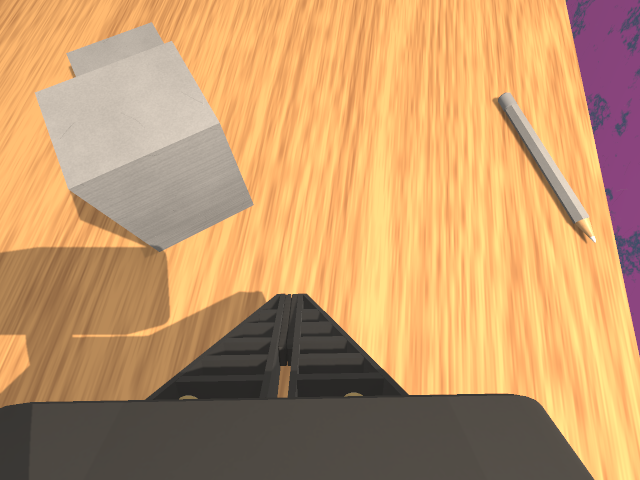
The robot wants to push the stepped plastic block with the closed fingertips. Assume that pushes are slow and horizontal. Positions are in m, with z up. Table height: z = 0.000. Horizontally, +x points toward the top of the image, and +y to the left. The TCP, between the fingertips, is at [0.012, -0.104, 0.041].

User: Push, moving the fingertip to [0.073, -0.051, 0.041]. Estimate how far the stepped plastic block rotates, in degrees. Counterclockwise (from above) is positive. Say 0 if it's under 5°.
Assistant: 0
